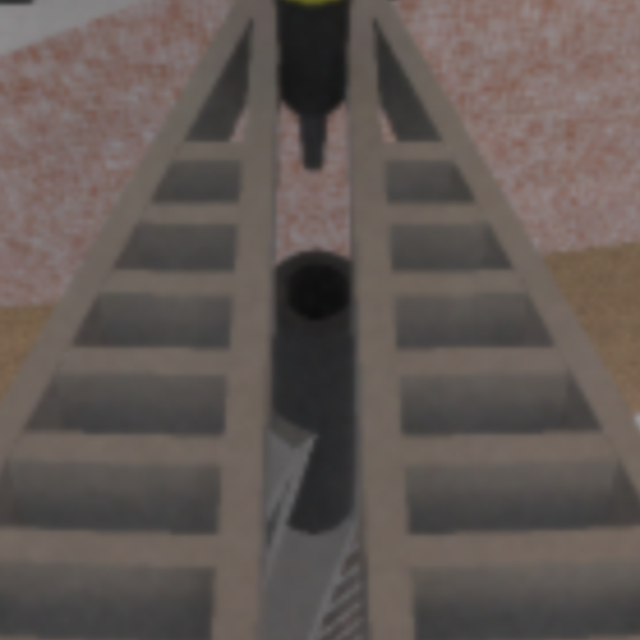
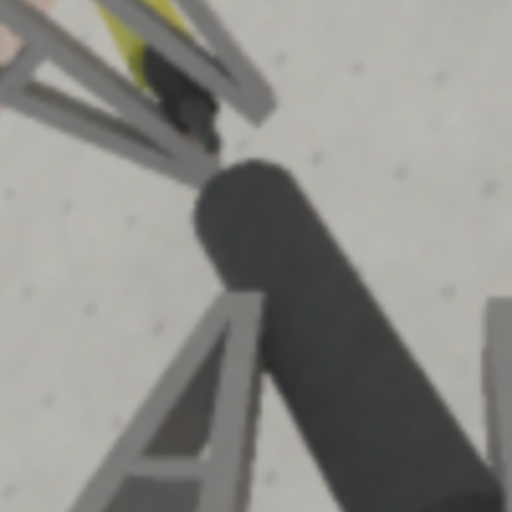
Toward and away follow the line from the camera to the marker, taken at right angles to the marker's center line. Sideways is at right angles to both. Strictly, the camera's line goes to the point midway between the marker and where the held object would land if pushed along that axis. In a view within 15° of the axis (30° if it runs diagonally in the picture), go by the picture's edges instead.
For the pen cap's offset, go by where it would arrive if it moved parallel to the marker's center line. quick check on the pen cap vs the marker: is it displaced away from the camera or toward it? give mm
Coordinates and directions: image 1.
toward the camera, 1.9 mm

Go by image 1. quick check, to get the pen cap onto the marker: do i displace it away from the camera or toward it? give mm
away from the camera, 1.9 mm

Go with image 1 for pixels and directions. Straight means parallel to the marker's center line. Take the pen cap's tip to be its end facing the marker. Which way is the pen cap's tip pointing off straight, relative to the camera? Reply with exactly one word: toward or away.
toward
